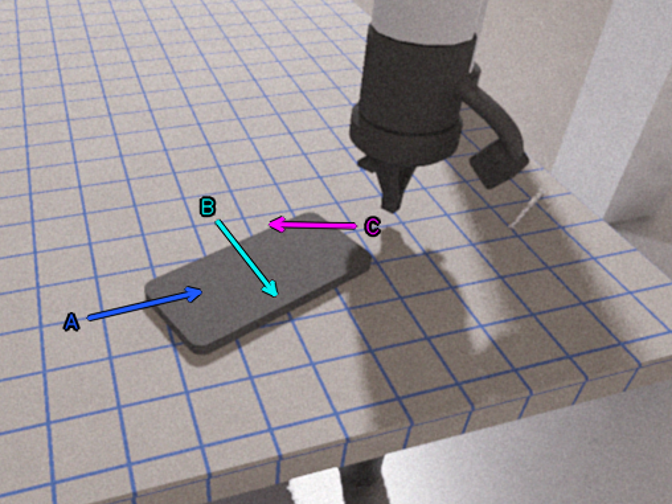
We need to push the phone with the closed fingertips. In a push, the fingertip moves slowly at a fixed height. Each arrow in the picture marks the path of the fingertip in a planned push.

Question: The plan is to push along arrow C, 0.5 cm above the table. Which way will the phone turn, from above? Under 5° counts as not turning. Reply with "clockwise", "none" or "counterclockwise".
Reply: counterclockwise
